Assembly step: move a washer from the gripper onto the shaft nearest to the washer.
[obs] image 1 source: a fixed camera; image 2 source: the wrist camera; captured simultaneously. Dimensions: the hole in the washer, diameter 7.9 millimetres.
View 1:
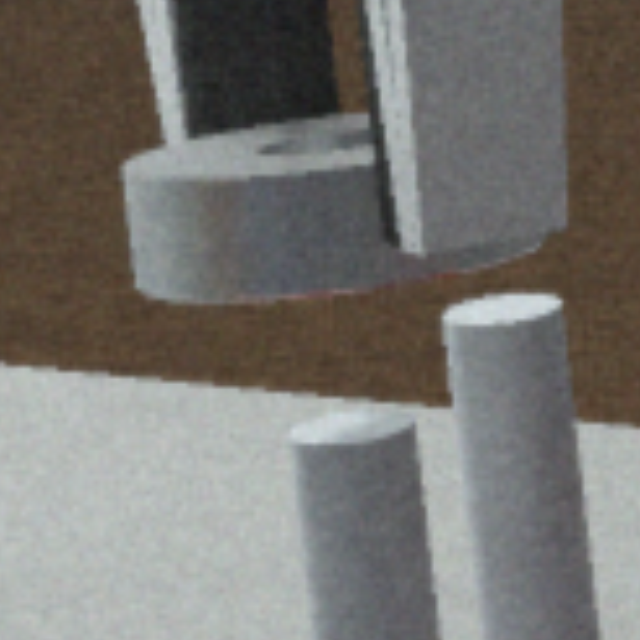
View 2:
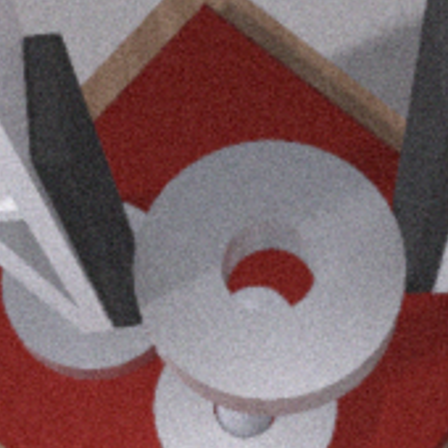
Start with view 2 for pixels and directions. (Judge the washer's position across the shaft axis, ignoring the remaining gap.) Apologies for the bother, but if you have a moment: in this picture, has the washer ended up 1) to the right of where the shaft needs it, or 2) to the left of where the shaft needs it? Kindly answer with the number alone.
1
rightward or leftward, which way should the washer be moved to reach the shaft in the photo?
leftward
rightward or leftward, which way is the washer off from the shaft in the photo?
rightward
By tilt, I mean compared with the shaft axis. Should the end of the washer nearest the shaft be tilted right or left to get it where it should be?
left
